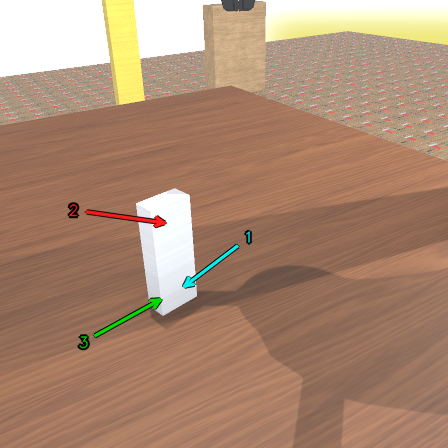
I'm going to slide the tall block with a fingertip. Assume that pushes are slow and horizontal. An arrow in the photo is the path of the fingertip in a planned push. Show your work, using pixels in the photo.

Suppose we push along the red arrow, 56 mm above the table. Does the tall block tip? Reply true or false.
Center of mass: (168, 253)
Path: (87, 211) to (163, 222)
The push is 56 mm up, and the edge of the base is 8 mm past the center of mass.
Tipping takes table friction over about 0.1, and most tables have more.
Answer: true
